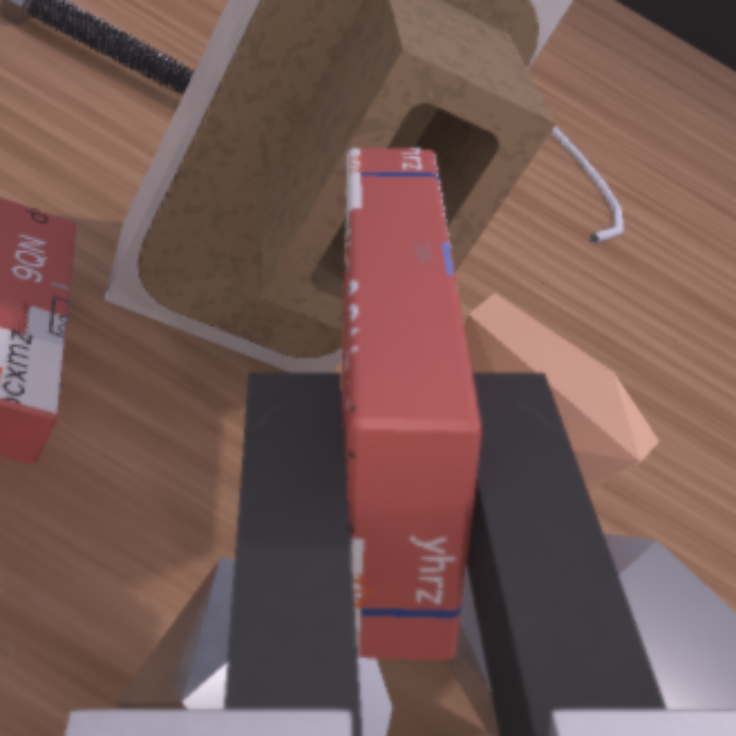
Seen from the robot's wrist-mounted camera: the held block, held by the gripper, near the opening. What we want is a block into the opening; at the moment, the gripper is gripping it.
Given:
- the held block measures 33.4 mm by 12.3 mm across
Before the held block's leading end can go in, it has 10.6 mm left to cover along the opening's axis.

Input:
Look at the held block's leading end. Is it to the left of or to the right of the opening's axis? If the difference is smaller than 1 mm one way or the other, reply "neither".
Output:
Left
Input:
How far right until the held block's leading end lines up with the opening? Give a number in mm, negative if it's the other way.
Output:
3.2
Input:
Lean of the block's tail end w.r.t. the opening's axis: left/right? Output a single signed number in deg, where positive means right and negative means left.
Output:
-2.7
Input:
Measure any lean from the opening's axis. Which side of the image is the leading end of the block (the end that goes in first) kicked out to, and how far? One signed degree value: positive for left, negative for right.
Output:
-2.7°
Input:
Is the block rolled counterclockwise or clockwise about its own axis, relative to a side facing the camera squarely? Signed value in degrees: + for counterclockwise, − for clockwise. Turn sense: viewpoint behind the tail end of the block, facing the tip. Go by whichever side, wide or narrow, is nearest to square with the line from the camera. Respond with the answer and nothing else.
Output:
-5.8
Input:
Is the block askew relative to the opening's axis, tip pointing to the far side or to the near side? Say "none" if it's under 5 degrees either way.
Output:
none
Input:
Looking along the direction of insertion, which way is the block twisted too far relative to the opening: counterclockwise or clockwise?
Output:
counterclockwise
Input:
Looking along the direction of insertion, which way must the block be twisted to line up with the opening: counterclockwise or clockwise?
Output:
clockwise
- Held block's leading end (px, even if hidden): (386, 249)
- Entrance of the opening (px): (401, 214)
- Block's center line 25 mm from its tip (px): (392, 348)
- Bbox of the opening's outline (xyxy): [305, 97, 505, 318]
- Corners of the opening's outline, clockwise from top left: (417, 97), (505, 139), (387, 318), (305, 284)
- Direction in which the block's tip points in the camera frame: [0.03, -0.52, 0.85]
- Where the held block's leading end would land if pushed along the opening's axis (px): (380, 214)
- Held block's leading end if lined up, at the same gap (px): (408, 249)
